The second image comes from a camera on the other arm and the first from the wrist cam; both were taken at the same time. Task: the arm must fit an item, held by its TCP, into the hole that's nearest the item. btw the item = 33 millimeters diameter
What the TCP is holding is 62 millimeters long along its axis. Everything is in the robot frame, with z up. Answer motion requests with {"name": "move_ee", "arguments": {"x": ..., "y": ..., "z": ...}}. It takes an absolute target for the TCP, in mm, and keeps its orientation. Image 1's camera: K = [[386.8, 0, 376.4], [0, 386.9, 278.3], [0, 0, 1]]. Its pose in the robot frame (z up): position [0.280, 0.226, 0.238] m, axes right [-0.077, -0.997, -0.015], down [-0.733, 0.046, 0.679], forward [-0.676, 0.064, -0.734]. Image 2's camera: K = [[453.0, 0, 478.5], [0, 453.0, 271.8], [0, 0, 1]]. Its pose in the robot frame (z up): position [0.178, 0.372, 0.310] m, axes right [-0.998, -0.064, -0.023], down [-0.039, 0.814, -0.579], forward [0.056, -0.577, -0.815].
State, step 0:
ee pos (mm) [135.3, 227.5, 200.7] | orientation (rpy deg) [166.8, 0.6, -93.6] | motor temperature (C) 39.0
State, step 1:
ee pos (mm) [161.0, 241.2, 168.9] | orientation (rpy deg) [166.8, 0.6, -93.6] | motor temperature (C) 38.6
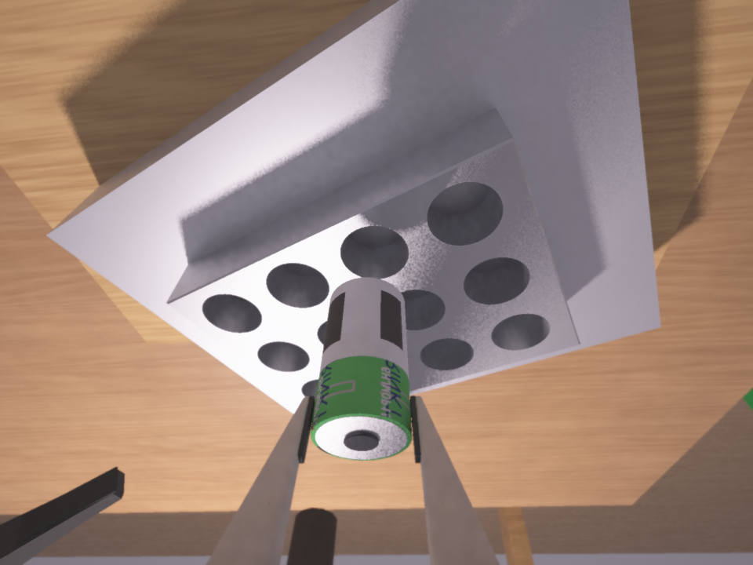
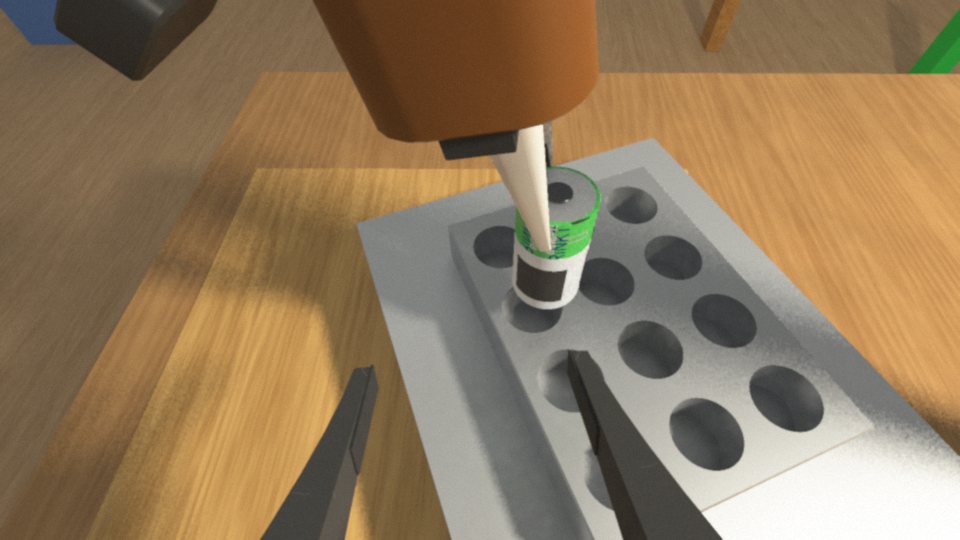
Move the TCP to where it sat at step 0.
{"name": "move_ee", "arguments": {"x": 135.3, "y": 227.5, "z": 200.7}}
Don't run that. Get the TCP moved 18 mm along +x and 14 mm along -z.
{"name": "move_ee", "arguments": {"x": 179.0, "y": 241.2, "z": 154.9}}
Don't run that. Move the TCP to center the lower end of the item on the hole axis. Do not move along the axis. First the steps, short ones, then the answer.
Now at [161.0, 241.2, 168.9]
Move by [4.4, -2.9, 0.0]
x: 161.0 + 4.4 = 165.4
y: 241.2 - 2.9 = 238.3
z: 168.9 + 0.0 = 168.9
Final answer: {"name": "move_ee", "arguments": {"x": 165.4, "y": 238.3, "z": 168.9}}
